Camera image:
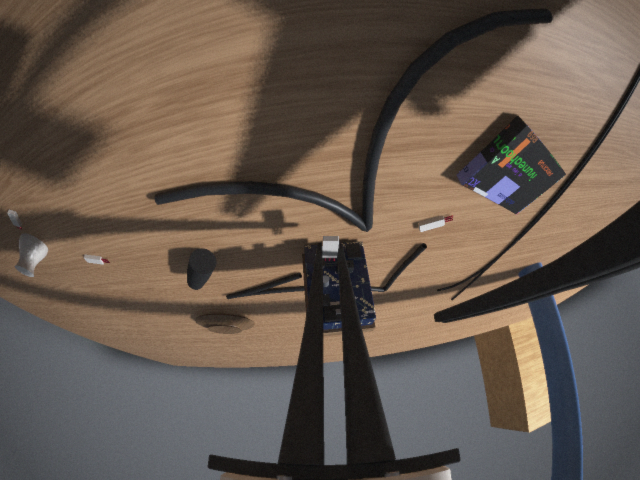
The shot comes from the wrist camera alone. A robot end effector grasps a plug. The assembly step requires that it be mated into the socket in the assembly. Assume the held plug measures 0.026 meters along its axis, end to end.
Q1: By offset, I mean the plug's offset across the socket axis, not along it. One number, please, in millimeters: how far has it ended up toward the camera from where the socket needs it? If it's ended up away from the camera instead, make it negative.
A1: +2 mm
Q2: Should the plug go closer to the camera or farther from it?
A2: Farther
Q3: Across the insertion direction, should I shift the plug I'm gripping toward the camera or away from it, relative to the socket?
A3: I should shift it away from the camera.
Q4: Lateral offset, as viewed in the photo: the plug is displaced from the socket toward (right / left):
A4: Left
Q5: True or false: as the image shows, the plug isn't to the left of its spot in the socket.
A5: False
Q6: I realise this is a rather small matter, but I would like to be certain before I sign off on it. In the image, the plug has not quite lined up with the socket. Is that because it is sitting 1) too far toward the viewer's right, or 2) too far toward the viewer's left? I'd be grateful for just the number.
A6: 2
